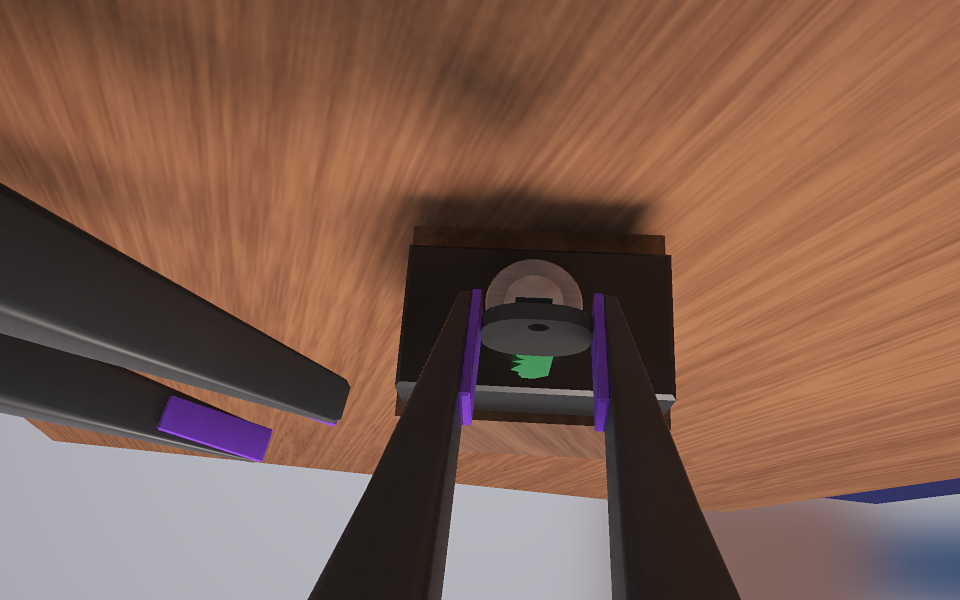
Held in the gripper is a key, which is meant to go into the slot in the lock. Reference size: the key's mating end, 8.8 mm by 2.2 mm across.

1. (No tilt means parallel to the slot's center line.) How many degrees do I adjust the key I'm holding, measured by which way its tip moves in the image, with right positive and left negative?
2°
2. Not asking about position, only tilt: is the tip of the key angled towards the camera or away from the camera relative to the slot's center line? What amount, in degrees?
0°
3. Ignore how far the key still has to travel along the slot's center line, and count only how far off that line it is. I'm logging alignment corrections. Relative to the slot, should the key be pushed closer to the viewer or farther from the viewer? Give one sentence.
It should be pushed farther from the viewer.
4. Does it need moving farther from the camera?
Yes.
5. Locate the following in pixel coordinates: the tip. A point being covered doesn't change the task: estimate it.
(528, 373)
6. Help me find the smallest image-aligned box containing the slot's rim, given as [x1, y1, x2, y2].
[515, 296, 552, 308]
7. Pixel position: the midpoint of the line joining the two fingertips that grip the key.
(537, 306)
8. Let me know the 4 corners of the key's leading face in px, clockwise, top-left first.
(522, 368), (534, 369), (533, 378), (522, 377)
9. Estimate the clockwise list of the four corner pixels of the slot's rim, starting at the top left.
(515, 296), (552, 298), (552, 308), (515, 306)
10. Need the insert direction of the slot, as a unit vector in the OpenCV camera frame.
[0.04, 0.36, 0.93]
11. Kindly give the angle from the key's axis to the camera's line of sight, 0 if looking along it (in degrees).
17°
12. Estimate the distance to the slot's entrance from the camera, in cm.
18.5 cm
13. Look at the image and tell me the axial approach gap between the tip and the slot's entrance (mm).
4.1 mm
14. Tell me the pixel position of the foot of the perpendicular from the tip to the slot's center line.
(534, 296)
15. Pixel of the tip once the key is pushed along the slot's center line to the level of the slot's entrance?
(527, 378)
